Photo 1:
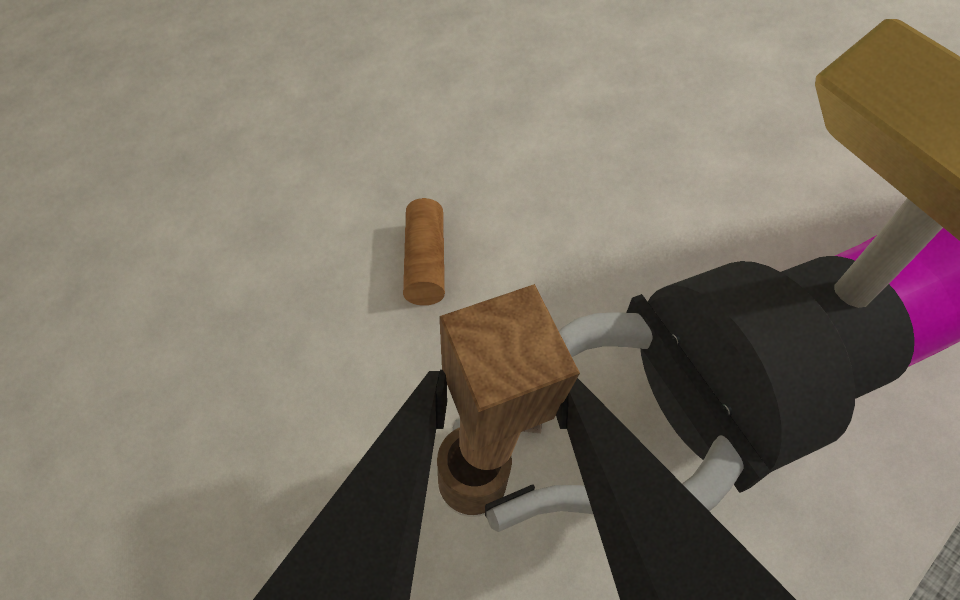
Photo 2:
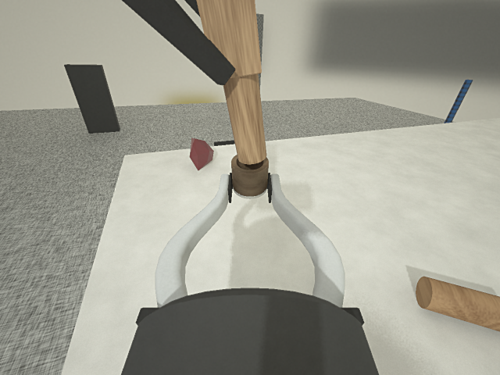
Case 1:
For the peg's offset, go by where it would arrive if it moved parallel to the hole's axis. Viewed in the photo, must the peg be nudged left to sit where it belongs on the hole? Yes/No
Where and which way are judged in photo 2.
Yes
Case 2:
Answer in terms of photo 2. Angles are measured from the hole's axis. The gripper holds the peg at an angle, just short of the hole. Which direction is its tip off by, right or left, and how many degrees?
Right, 8 degrees
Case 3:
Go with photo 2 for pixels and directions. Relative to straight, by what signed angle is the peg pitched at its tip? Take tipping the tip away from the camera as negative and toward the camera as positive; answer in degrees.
+3°
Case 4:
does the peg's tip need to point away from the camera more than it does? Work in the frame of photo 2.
yes
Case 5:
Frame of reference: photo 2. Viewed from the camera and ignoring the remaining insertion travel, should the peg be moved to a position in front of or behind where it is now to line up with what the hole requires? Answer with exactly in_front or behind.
behind
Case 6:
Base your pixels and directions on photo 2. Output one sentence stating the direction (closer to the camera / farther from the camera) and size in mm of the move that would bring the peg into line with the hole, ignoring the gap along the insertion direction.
Move it 5 mm farther from the camera.
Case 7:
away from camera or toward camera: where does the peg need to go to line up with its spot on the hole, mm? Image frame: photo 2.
away from camera, 5 mm
